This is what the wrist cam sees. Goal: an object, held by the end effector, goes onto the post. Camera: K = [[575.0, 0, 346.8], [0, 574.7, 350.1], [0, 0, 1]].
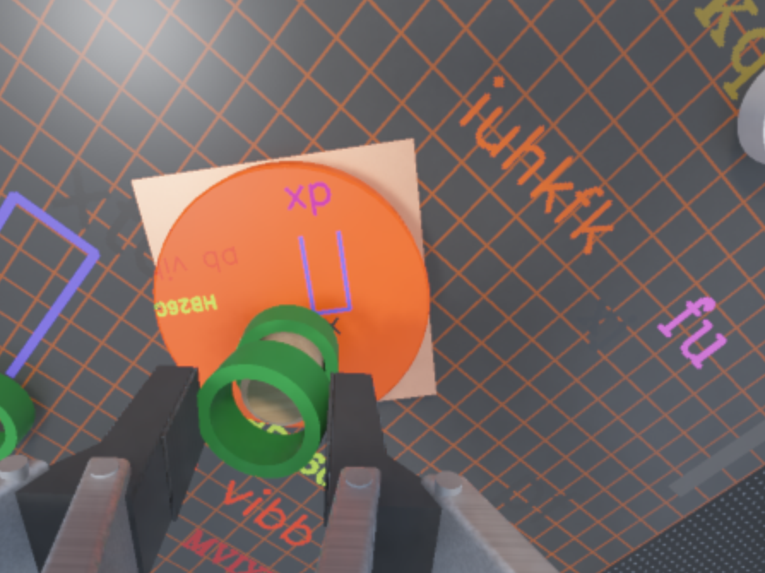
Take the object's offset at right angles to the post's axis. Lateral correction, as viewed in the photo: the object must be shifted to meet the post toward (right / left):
Right
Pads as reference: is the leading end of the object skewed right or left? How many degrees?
13° right
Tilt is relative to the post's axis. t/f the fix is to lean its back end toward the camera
true
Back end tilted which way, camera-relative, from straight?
Away from the camera.
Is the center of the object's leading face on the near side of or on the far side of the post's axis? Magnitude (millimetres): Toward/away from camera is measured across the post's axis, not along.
3 mm to the near side
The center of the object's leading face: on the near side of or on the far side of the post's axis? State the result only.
Near side
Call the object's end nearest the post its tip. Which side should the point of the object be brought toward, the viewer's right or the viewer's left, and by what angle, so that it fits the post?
The viewer's left, 12°
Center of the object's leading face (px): (276, 395)
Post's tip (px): (279, 395)
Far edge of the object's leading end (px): (265, 442)
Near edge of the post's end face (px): (286, 366)
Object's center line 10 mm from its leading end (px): (261, 415)
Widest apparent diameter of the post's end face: 65 px
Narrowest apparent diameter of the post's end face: 57 px
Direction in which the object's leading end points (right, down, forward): [0.22, -0.41, 0.88]
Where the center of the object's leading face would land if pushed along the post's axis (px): (278, 384)
